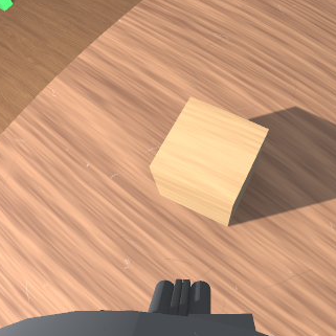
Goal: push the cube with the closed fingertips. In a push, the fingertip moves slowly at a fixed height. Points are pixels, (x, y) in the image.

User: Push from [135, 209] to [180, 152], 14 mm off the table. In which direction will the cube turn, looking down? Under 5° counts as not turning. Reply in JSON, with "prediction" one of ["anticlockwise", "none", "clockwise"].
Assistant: {"prediction": "clockwise"}
